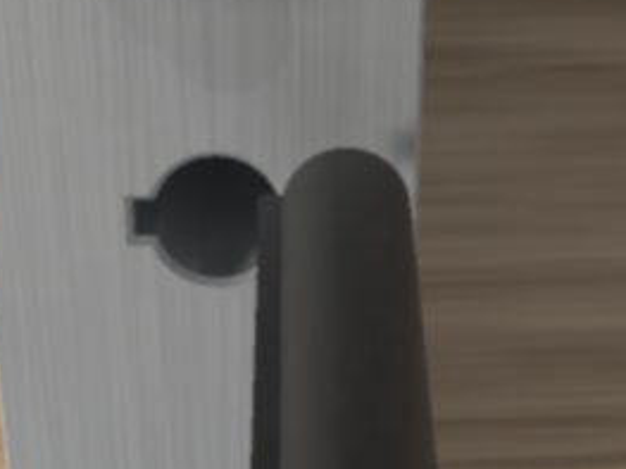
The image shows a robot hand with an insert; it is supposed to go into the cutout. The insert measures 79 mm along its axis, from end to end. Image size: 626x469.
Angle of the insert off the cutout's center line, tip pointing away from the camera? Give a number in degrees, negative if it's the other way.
0.0
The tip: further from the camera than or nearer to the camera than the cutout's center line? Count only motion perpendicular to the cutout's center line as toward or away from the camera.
Nearer
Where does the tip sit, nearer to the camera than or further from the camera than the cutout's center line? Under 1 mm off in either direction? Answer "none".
Nearer
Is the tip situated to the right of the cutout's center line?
Yes
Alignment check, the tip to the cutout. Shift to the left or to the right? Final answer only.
Left
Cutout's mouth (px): [217, 220]
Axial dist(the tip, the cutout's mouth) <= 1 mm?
No
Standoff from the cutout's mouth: 7.7 mm
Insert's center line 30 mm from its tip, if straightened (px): [353, 416]
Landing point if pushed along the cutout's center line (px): [344, 167]
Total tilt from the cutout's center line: 0.2 deg
